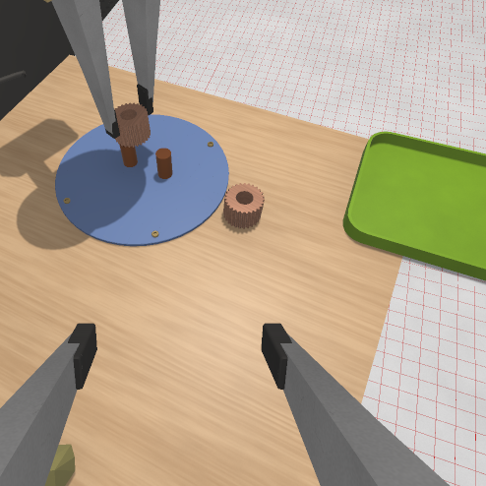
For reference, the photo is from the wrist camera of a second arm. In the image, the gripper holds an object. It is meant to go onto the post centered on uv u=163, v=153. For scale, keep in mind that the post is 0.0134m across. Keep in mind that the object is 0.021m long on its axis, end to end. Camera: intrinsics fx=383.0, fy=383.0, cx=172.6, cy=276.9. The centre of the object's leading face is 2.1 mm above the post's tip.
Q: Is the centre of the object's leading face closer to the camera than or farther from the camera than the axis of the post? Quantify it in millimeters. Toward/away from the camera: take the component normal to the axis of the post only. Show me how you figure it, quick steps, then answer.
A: Bottom at [132, 135], post at [163, 153]
Gap along the axis ≈ 2.1 mm
Pushed straight on, it lands at [133, 137]
Its miss has a component of 20.0 px farther from the camera
Scale that way ≈ 0.81 px/mm
Offset = 20.0 / 0.81 = 24.7 mm
Answer: 24.7 mm farther
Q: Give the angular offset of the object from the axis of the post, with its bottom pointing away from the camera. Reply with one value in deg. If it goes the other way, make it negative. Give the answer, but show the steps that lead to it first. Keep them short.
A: If it were straight, the object would be seen about 50° from end-on
It's seen about 53° from end-on
Its top leans 53 - 50 = 3° farther from the camera, so its bottom points closer to the camera
Answer: -3
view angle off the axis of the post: 47 deg
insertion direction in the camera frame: [0.05, 0.49, 0.87]
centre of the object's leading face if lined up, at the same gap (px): [163, 151]
